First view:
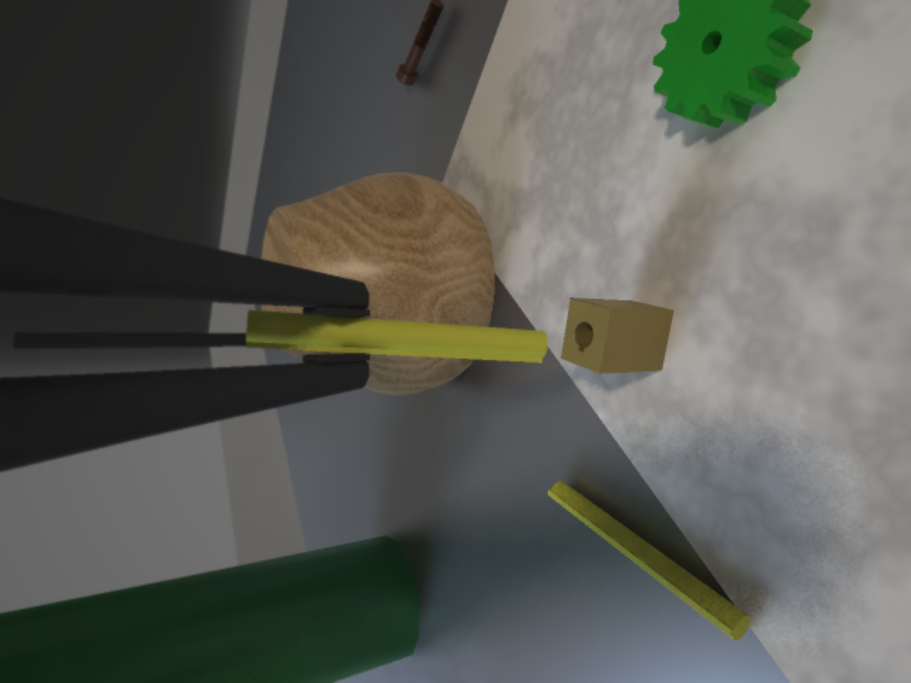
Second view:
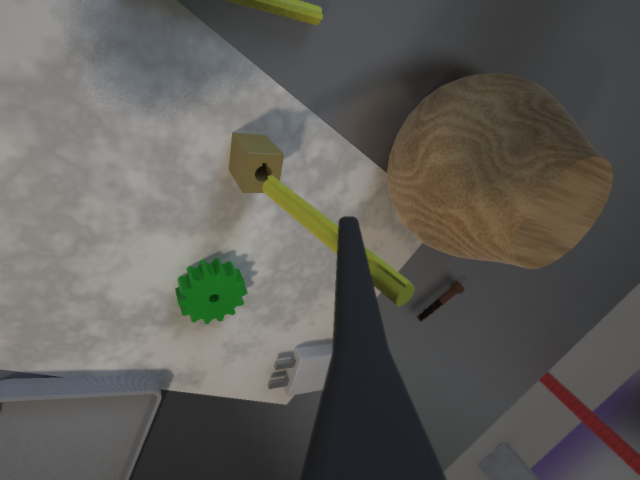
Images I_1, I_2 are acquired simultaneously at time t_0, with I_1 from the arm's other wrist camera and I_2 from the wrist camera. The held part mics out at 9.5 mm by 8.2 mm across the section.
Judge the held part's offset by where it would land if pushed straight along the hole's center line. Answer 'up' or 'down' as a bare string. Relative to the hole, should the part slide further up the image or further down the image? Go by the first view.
up

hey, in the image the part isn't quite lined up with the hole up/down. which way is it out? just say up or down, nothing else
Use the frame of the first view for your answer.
down

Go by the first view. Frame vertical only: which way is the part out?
Toward the bottom

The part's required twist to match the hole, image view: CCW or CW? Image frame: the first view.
CW

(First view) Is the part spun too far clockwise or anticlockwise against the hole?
anticlockwise

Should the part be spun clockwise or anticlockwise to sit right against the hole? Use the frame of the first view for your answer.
clockwise

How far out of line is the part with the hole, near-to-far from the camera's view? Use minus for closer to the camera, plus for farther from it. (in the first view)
-3 mm

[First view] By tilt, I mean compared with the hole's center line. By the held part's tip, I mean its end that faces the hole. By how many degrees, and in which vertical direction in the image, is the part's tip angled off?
4° down

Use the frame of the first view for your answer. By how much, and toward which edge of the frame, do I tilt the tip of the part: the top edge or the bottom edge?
4° toward the top edge

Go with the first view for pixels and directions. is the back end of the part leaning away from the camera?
yes

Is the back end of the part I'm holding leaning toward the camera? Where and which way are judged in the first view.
No.

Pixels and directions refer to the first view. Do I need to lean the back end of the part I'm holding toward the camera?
Yes.
